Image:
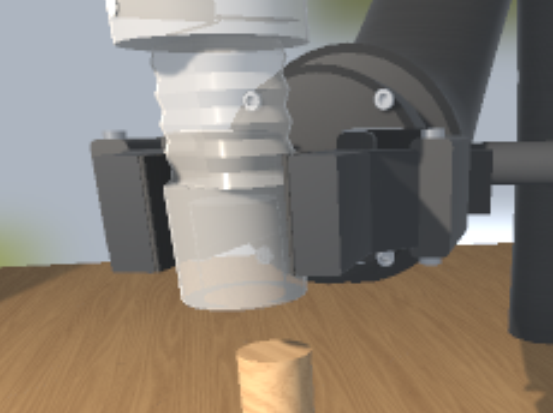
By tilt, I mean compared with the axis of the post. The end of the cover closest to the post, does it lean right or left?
It leans right.

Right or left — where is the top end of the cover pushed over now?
It is pushed over to the left.

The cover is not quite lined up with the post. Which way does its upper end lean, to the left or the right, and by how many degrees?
To the left, 1.7°

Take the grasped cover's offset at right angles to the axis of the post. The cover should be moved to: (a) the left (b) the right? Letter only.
b

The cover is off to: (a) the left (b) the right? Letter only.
a

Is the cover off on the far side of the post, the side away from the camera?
No
